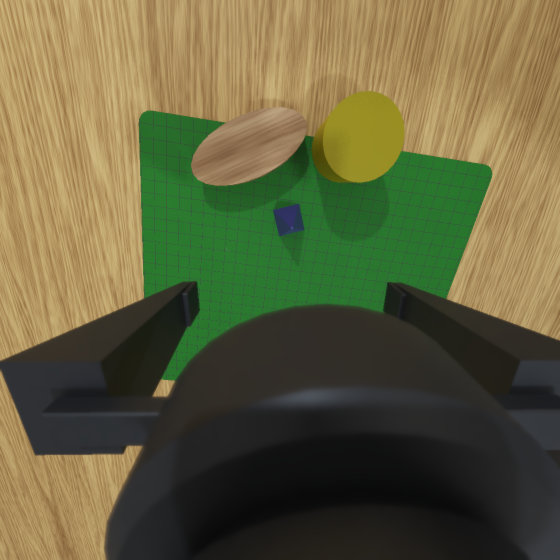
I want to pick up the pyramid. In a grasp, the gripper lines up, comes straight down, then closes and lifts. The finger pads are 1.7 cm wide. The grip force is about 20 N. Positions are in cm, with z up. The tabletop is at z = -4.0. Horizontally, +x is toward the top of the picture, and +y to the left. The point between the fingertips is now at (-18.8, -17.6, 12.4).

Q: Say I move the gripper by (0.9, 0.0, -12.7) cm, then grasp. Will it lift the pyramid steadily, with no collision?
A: Yes
